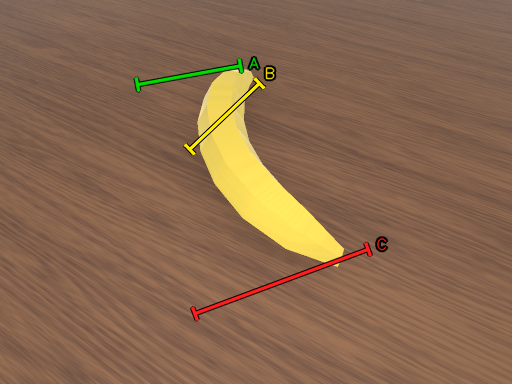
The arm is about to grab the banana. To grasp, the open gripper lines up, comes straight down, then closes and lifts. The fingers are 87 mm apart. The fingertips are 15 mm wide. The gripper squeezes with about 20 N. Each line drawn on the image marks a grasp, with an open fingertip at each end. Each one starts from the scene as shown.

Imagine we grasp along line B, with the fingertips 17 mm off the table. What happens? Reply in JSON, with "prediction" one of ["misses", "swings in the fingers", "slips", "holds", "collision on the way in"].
{"prediction": "slips"}

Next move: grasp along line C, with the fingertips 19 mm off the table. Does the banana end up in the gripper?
No
